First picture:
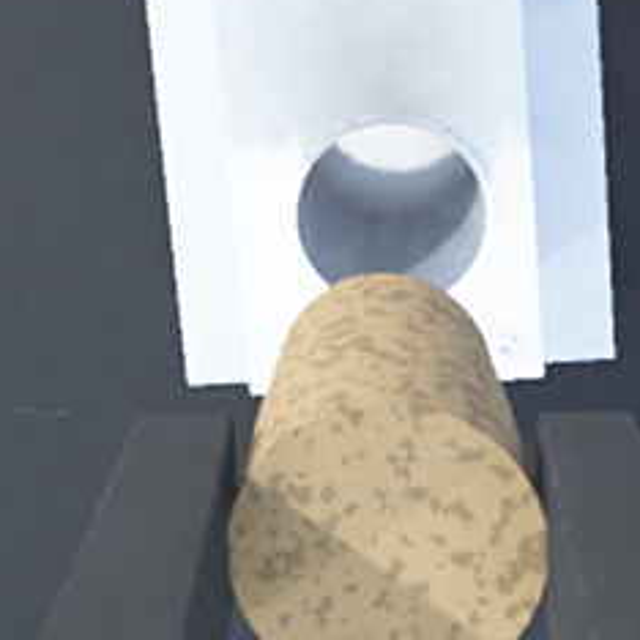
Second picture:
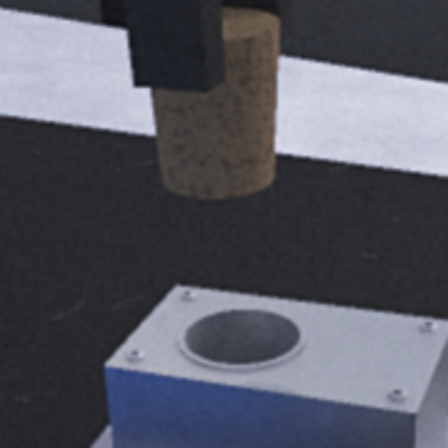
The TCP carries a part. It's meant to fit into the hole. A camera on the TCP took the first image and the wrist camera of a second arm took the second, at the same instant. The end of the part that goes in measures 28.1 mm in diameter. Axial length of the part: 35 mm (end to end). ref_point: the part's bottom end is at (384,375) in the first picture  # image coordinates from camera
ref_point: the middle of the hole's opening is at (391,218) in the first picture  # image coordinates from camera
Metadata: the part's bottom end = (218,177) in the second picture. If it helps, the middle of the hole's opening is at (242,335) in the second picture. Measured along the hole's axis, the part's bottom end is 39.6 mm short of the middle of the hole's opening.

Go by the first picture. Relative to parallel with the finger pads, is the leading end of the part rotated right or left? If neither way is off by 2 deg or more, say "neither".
neither

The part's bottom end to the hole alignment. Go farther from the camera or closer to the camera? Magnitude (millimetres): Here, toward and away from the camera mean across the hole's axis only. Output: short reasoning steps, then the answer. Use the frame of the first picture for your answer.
The first picture: leading end at (384,375), hole at (391,218)
The second picture: leading end at (218,177), hole at (242,335)
Let g be the gap along the axis, d the offset away from the first picture's camera, and s the offset to the right in the first picture
s ≈ -1.3 mm
In the first picture it looks 18.4 mm out along the axis: 0.34 g + 0.94 d + 0.01 s = 18.4
In the second picture it looks 36.5 mm out along the axis: 0.88 g + 0.19 d - 0.43 s = 36.5
Solving: g = 39.7 mm, d = 5.2 mm
Final answer: 5.2 mm closer

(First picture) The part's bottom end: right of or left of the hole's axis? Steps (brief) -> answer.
Leading end at (384,375), hole at (391,218)
Gap along the axis ≈ 39.6 mm
Pushed straight in, it lands at (382,251)
Its miss has a component of 8.9 px left
Scale that way ≈ 6.72 px/mm
Offset = 8.9 / 6.72 = 1.3 mm
Final answer: left
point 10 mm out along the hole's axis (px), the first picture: (391,242)
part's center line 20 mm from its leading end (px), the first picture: (385,465)
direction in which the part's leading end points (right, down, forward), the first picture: [0.03, -0.17, 0.99]
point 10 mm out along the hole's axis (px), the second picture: (240,299)
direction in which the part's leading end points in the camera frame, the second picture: [0.02, 0.87, 0.48]
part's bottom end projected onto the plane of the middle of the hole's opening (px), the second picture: (225,330)

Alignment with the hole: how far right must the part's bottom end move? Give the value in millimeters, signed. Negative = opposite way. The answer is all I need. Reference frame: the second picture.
4.1

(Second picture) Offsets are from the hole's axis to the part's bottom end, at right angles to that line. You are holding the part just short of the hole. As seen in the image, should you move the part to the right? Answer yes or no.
Yes
